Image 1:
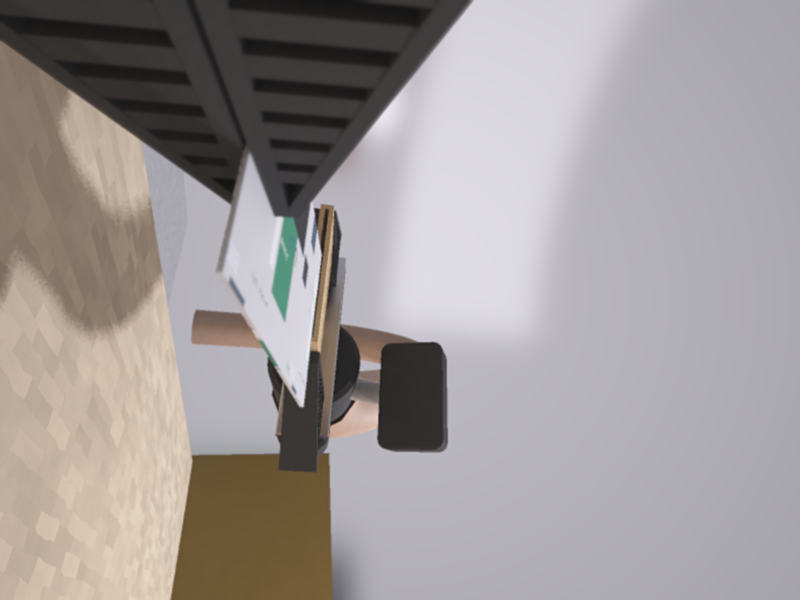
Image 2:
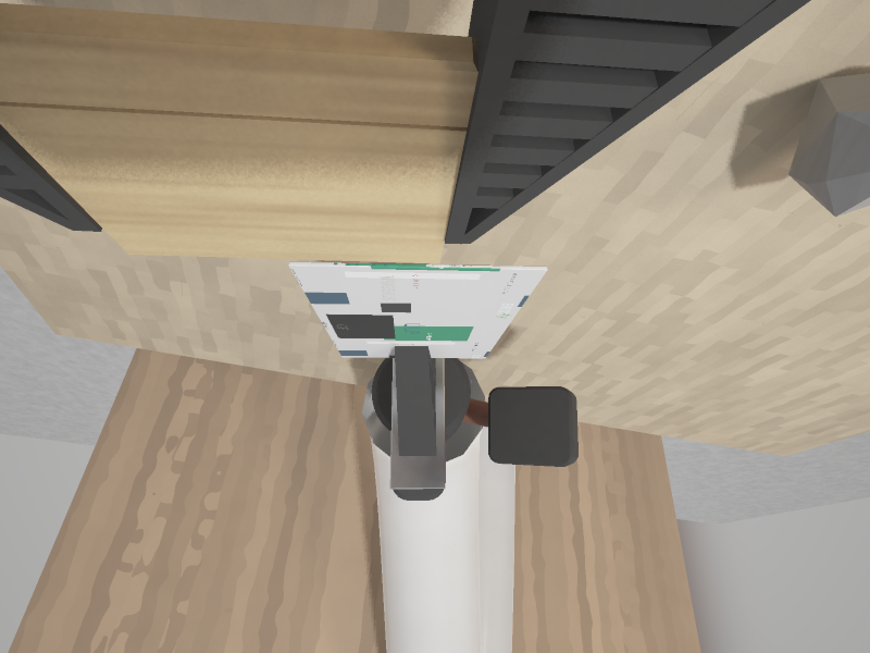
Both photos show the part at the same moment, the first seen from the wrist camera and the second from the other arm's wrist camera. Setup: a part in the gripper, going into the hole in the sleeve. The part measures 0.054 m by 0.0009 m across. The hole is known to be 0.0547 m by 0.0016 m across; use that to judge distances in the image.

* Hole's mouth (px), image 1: (319, 267)
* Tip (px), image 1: (311, 325)
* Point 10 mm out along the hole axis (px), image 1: (319, 252)
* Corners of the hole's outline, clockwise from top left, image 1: (324, 209), (329, 210), (313, 334), (308, 334)
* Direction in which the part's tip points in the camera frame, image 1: [-0.07, 0.42, 0.90]
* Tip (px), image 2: (419, 265)
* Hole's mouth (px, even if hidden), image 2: (289, 247)
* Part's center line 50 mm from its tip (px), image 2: (415, 330)
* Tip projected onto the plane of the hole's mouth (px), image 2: (421, 252)
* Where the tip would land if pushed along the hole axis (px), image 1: (311, 331)
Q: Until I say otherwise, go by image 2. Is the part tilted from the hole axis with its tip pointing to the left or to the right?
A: Left
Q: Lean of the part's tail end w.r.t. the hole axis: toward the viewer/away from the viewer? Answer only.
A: Away
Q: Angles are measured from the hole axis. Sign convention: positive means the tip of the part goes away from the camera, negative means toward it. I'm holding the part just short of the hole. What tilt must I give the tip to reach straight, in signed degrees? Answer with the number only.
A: 5
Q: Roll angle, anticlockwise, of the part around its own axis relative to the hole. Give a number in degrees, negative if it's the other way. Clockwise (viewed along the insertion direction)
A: 0
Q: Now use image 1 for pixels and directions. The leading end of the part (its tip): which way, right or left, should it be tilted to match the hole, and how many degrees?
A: Left, 5°
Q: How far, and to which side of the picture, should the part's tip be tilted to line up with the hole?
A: 5° to the left
